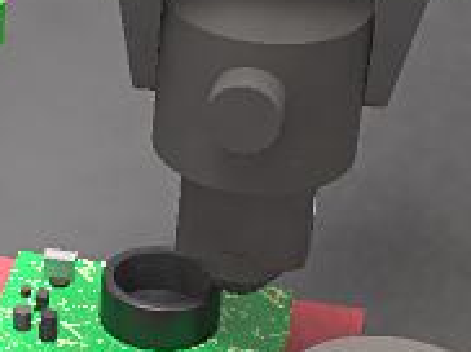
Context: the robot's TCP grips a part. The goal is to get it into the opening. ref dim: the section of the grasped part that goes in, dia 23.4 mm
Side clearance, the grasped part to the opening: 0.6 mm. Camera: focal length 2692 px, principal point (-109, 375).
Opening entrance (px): (162, 276)
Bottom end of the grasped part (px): (239, 282)
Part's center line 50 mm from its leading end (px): (257, 106)
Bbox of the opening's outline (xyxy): [113, 251, 210, 302]
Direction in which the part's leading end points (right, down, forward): [-0.01, 0.83, 0.56]
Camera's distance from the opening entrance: 68.4 cm
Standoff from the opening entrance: 0.4 mm
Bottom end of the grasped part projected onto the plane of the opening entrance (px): (239, 283)
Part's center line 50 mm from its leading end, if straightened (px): (257, 106)
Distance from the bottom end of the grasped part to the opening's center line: 19.3 mm
